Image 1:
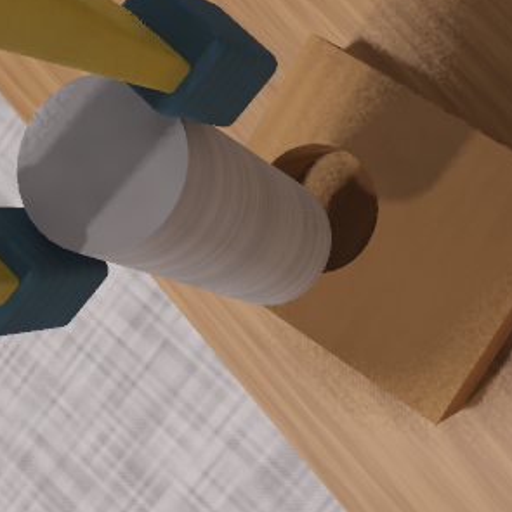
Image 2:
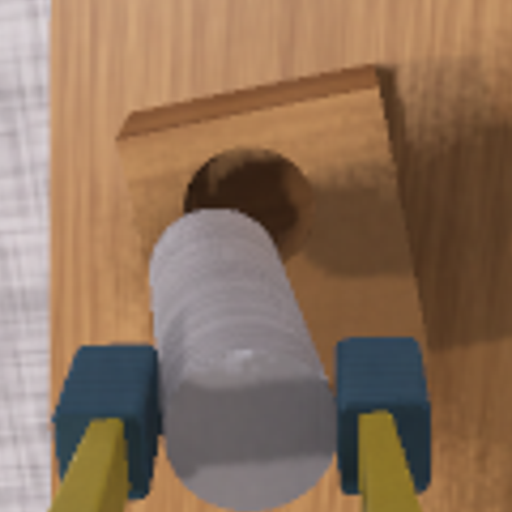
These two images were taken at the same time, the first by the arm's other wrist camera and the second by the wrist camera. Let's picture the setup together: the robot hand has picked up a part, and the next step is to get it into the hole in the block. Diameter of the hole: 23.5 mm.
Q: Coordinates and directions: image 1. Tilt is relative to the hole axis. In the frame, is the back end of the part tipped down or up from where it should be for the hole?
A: up
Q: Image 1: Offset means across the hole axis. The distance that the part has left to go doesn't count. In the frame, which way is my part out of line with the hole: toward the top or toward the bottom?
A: bottom
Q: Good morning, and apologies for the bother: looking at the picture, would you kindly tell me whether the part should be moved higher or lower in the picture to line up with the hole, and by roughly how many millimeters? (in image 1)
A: Higher, by 6 mm
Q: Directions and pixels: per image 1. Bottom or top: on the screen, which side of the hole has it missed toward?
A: bottom
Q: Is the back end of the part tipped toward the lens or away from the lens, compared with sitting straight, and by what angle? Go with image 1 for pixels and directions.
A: Toward the lens, 2.5°
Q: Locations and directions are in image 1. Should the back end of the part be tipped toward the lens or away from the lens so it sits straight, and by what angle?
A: Away from the lens, 2.5°
